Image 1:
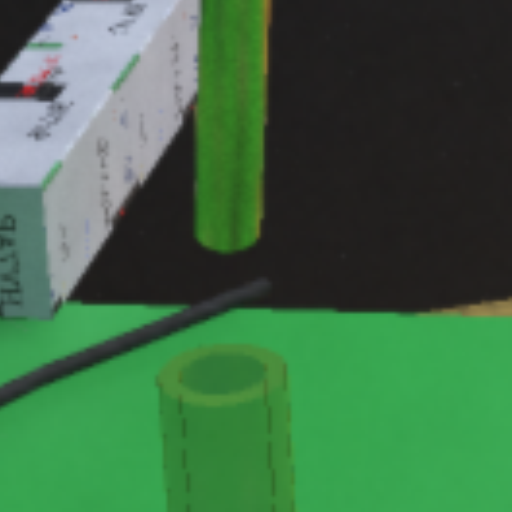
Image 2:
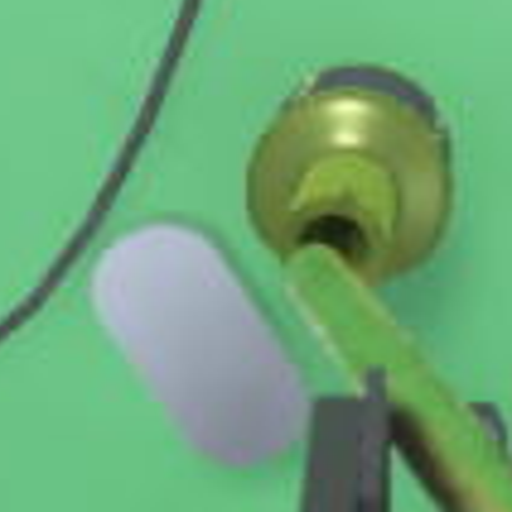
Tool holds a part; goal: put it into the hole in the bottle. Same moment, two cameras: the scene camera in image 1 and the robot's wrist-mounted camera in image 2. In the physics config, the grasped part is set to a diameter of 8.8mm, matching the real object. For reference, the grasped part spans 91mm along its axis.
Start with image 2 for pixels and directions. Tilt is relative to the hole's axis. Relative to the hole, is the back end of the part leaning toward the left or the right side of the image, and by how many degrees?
Toward the right side, 17 degrees
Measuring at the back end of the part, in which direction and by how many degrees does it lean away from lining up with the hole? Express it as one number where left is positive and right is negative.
-17°
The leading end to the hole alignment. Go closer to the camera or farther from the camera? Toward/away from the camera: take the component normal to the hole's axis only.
Farther
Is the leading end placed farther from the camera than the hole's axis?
No
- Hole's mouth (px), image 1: [222, 373]
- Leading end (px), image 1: [227, 228]
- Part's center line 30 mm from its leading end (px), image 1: [232, 51]
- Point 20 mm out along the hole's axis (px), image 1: [213, 236]
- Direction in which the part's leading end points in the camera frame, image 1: [-0.07, 0.84, 0.55]
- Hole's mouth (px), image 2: [332, 248]
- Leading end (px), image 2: [314, 273]
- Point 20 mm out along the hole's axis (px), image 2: [321, 287]
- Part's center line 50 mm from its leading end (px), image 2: [414, 405]
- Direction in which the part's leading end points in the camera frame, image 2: [-0.33, -0.22, 0.92]
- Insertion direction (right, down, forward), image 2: [-0.02, -0.23, 0.97]
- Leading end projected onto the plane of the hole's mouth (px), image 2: [326, 235]
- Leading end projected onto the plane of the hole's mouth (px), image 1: [236, 367]
